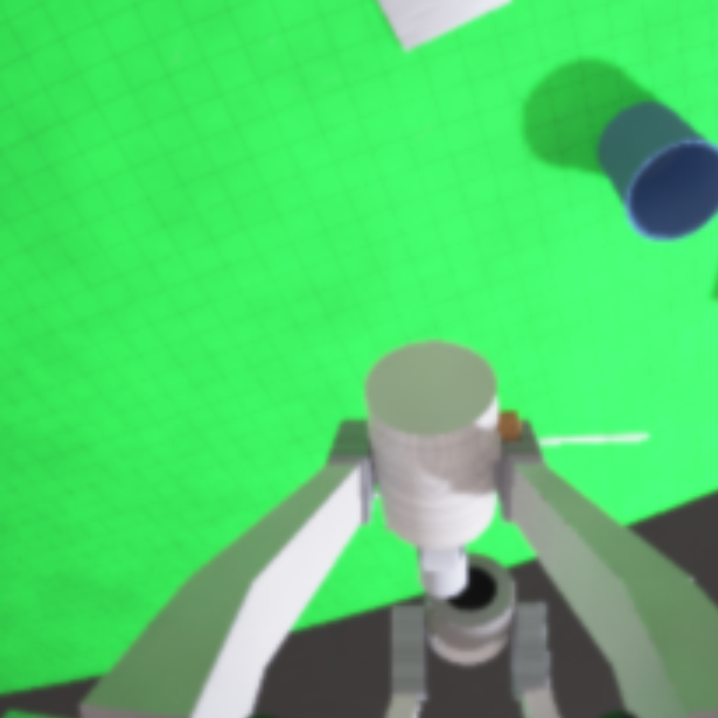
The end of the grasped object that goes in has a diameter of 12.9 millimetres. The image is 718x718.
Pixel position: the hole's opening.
(469, 588)
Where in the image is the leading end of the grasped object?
(442, 577)
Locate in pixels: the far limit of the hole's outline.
(469, 566)
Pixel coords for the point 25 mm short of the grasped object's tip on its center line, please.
(439, 526)
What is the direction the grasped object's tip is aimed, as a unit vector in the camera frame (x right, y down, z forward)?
[0.03, 0.78, 0.63]
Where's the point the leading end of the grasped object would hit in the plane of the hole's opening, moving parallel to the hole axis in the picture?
(442, 589)
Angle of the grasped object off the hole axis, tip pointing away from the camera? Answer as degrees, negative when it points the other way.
+1
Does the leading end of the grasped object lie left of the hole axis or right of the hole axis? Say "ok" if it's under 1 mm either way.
left
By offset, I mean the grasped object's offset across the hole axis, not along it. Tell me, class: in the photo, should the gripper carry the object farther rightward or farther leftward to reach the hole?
It should carry it farther rightward.
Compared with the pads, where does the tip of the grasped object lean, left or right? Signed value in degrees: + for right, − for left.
+2
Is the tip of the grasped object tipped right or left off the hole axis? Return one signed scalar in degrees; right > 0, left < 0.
+2
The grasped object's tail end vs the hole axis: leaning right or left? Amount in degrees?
2° left
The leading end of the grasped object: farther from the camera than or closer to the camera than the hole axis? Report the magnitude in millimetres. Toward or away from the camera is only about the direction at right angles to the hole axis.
0.7 mm closer
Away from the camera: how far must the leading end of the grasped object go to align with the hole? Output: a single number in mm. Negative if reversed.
+0.7
